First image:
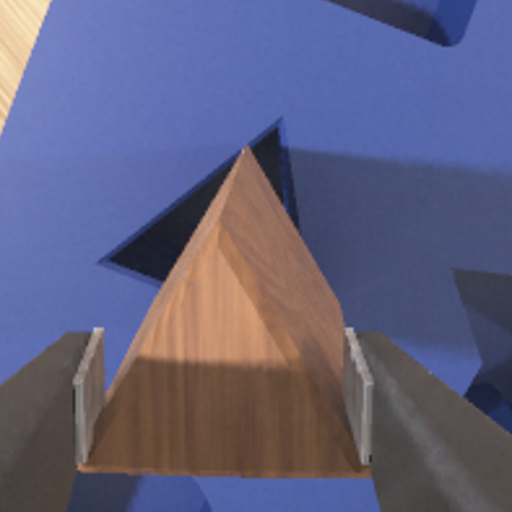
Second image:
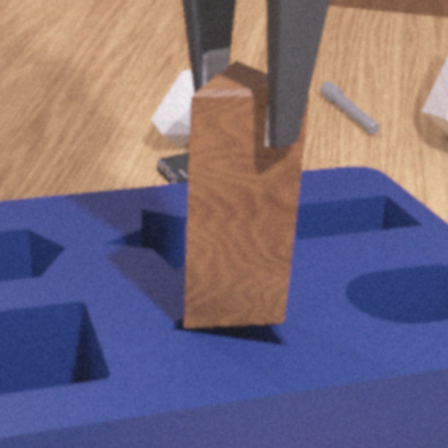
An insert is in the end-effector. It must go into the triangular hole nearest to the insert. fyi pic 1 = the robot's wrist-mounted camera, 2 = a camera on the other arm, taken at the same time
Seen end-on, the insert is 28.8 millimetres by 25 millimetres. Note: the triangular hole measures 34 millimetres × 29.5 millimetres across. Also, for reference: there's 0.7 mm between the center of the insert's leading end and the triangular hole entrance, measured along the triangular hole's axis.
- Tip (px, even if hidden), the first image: (246, 250)
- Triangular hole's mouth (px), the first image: (231, 244)
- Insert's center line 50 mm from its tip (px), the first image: (229, 343)
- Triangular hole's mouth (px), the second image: (232, 318)
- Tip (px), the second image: (229, 312)
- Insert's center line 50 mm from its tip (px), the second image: (240, 149)
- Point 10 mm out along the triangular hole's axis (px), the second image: (233, 288)
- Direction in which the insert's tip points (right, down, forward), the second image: [-0.01, 0.79, 0.62]
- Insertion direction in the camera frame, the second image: [0.00, 0.82, 0.57]
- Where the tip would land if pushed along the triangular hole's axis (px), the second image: (229, 314)
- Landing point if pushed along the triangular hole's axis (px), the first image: (246, 249)
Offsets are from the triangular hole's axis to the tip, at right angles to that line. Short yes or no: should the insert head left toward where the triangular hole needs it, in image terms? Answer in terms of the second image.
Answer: No
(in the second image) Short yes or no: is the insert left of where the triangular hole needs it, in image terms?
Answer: Yes
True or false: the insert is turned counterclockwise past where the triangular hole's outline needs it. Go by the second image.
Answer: True
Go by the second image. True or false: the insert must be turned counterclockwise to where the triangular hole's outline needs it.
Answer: False
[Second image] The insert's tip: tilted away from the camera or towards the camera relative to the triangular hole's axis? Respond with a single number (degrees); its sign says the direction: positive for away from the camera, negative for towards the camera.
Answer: +3
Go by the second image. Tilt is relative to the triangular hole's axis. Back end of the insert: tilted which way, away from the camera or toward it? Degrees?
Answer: Toward the camera, 3°
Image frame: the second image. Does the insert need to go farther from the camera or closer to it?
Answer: Closer to the camera, by 2.2 mm.
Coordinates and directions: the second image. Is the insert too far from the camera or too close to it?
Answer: Too far from the camera, by 2.2 mm.
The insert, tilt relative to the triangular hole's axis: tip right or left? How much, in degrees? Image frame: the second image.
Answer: Left, 1 degree
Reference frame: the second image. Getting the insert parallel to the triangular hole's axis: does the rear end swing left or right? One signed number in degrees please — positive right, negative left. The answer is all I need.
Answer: -1
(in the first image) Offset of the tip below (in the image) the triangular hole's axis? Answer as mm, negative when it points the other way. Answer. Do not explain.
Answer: +0.8
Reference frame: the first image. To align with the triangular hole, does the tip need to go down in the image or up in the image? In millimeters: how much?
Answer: Up, 0.8 mm
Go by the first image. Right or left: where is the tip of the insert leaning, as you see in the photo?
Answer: right
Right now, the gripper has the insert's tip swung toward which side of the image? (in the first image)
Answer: Right
